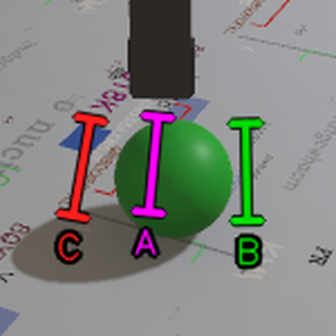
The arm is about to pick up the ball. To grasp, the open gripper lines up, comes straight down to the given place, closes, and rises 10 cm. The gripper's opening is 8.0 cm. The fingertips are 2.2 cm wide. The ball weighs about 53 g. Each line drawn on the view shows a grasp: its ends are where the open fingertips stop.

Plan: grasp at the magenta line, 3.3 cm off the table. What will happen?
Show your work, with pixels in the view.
Open fingertips: (148, 212) and (158, 116)
Way in: clear.
The fingers overlap it by 2.2 cm from their tips.
Width at the pads: 5.4 cm
Once gripped, the pads press on it about 10° from head-on.
Weight: about 53 g
Center of mass: (173, 178), 1.0 cm horizontally from the middle of where it's gripped
The pads can hold that.
Answer: It's held firmly, and lifts cleanly.
